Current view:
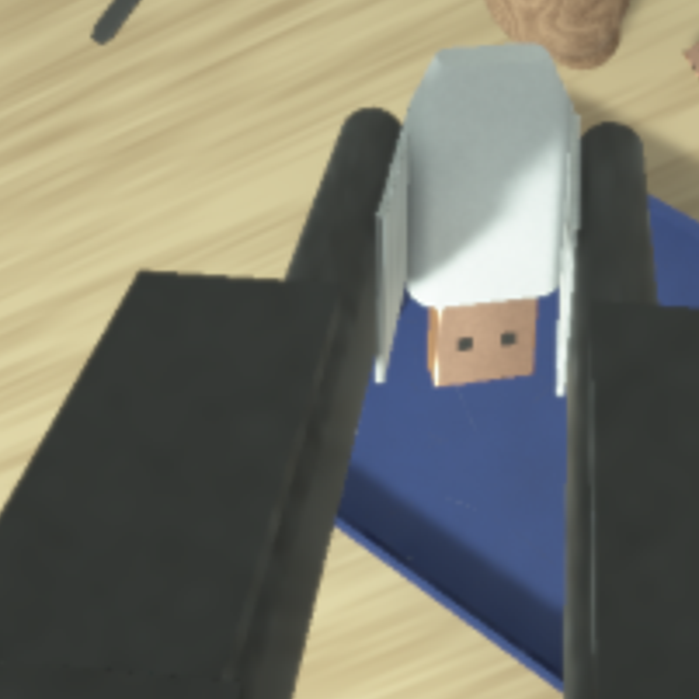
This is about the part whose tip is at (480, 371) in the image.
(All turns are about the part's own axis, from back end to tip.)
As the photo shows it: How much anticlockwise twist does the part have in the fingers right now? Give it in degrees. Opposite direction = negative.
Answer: +18
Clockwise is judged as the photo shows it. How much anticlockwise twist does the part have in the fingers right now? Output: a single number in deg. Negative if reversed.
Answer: +18
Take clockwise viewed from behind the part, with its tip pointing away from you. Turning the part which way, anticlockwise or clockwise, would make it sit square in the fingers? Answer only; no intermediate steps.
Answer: clockwise
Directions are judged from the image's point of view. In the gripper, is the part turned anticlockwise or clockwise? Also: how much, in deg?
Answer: 18° anticlockwise
